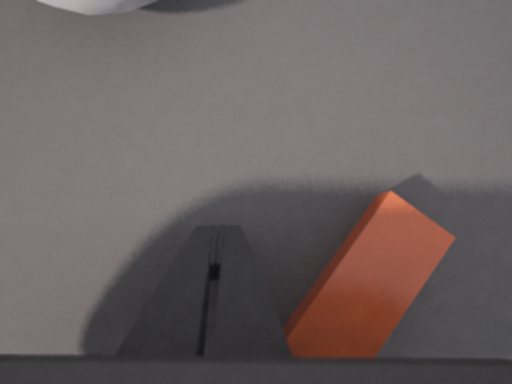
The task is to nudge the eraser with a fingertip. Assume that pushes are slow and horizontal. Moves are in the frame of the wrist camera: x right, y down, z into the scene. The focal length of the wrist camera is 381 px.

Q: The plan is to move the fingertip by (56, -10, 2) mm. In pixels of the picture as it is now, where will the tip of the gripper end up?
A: (401, 199)

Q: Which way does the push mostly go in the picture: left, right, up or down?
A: right

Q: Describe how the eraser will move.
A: It slides, and turns clockwise by about 30° (seen from above).

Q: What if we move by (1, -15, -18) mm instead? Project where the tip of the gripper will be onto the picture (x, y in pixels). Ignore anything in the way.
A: (215, 180)

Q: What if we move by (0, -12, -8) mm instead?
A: (216, 191)
